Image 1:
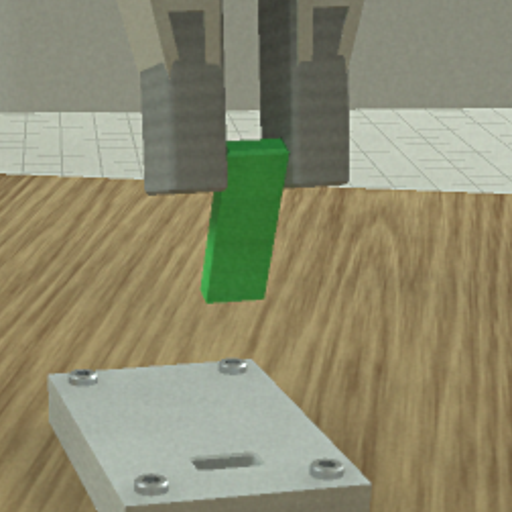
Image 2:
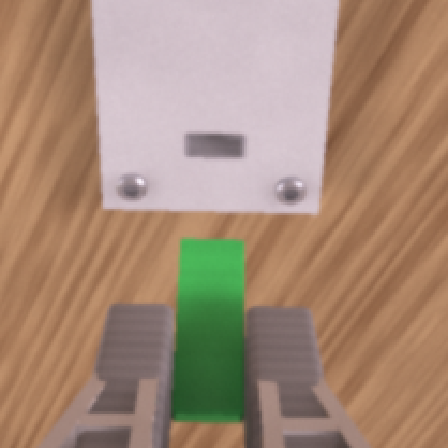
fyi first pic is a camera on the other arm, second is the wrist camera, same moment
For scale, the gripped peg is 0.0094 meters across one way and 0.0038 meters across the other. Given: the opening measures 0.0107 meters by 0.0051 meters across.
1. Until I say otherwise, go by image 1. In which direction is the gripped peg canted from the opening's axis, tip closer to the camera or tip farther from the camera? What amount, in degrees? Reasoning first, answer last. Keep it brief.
If it were straight, the gripped peg would be seen about 74° from end-on
It's seen about 55° from end-on
Its rear end leans 74 - 55 = 19° closer to the camera, so its tip points farther from the camera
Final answer: 19° farther
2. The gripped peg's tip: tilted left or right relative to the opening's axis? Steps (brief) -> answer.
Tip at (231, 296)
20 mm back along its center line: (249, 181)
If it were straight, that would be at (237, 163)
The difference has a component of 13.1 px right
At about 6.85 px/mm, that's 13.1 / 6.85 = 1.9 mm
Its rear end leans asin(1.9 / 20) = 5° that way, so its tip points left
Final answer: Left
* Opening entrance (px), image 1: (226, 461)
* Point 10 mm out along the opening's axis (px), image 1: (229, 402)
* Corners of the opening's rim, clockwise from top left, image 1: (190, 458), (253, 452), (263, 464), (199, 469)
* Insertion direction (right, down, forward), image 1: [0.01, 0.89, 0.46]
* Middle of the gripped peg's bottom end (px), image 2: (212, 243)
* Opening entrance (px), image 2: (214, 147)
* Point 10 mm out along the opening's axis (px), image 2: (213, 180)
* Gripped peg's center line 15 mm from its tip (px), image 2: (209, 339)
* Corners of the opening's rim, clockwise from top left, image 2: (184, 134), (245, 135), (244, 160), (184, 158)
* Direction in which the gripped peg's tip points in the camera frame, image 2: [0.02, -0.75, 0.66]
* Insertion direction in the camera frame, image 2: [0.01, -0.49, 0.87]
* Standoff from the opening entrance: 26.9 mm
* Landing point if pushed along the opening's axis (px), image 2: (214, 144)
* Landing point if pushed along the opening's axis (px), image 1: (225, 459)
